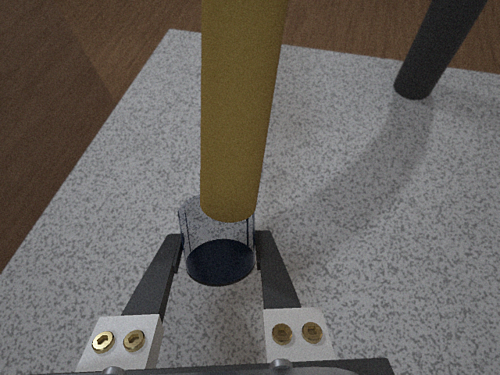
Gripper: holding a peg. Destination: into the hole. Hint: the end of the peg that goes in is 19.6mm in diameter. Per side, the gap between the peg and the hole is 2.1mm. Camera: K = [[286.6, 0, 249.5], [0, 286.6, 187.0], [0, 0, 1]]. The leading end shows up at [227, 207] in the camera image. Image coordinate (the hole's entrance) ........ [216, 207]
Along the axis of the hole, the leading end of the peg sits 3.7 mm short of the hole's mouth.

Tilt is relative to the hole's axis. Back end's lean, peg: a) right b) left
a
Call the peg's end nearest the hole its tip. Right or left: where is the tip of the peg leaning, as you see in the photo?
left
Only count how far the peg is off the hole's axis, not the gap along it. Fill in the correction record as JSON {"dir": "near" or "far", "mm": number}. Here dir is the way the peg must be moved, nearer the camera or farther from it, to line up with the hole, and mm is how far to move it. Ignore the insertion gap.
{"dir": "far", "mm": 7}
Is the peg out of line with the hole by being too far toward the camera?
Yes
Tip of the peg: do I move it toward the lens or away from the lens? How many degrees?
Toward the lens, 11°
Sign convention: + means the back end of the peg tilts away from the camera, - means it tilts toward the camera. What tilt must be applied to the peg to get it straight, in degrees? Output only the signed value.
+11
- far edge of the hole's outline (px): [216, 193]
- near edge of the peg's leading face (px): [228, 222]
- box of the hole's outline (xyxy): [184, 193, 247, 224]
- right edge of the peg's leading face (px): [249, 207]
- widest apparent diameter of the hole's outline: 63 px
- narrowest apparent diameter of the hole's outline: 31 px
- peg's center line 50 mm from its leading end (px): [240, 55]
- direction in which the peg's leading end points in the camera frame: [-0.11, 0.81, 0.58]
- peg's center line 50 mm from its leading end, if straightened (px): [218, 50]
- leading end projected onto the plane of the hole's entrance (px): [228, 216]
